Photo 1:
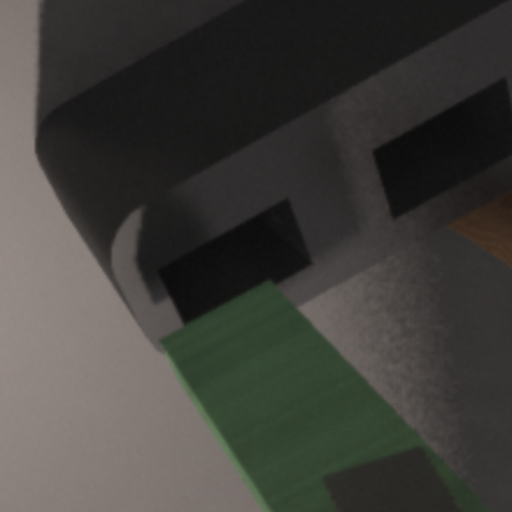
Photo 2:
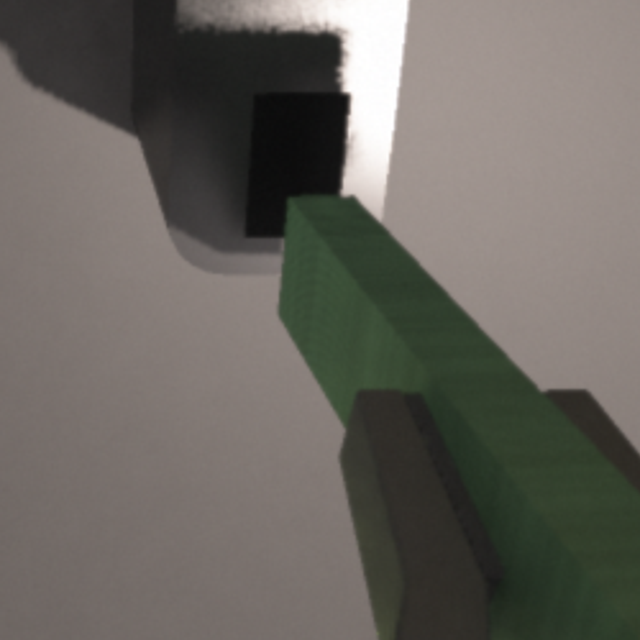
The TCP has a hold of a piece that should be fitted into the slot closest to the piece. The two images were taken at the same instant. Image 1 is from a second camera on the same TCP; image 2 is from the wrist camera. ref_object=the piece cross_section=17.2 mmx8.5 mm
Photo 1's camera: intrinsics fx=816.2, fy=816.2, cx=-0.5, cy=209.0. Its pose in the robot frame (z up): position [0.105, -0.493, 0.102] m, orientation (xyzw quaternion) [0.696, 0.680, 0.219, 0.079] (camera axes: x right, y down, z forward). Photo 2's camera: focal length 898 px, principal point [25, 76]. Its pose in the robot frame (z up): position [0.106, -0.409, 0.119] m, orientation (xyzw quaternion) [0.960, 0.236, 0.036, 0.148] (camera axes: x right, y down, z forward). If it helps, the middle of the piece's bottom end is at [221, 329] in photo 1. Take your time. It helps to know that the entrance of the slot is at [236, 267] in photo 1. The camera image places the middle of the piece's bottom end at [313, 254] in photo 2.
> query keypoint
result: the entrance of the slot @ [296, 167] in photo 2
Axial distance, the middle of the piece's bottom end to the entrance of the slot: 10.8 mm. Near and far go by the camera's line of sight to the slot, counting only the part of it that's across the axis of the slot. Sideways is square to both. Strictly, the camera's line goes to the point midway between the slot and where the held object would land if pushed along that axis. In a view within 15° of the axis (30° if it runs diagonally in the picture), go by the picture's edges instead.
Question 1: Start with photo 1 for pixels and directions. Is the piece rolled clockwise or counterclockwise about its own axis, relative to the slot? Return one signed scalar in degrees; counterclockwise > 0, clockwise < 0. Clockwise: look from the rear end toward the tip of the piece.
-1

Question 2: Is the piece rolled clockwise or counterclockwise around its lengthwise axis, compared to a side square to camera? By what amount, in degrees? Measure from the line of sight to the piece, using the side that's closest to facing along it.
11 degrees clockwise

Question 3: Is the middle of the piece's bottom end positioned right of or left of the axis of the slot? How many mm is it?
7.5 mm left

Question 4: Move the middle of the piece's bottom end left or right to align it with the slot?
right

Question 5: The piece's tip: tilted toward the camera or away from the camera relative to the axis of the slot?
toward

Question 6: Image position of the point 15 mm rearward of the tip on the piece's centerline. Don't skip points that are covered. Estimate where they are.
[277, 400]

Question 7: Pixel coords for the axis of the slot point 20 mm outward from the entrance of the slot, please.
[307, 340]

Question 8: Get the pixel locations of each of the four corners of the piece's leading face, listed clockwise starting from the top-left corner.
[157, 338], [268, 278], [284, 321], [177, 378]

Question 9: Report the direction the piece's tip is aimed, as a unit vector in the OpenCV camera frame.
[-0.22, -0.45, 0.86]

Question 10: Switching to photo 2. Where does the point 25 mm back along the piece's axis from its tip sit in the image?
[402, 372]

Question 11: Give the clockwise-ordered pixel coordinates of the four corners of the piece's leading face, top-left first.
[287, 195], [353, 193], [338, 311], [276, 313]

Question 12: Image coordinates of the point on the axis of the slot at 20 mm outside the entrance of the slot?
[345, 234]

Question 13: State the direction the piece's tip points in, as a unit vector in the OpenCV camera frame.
[-0.06, -0.30, 0.95]

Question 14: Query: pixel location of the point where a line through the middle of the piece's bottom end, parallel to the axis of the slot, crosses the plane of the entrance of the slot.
[290, 217]

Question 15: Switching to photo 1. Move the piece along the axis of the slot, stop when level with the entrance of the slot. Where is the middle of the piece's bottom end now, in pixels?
[190, 291]

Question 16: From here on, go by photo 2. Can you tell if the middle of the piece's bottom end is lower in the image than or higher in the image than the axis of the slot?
lower

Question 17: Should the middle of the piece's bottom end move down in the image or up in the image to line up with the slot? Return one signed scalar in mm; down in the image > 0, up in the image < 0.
-7.8

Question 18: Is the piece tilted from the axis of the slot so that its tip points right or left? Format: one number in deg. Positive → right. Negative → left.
-3

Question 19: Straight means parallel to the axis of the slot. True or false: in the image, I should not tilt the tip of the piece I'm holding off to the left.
True

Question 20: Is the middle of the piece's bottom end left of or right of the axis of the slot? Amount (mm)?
0.2 mm left
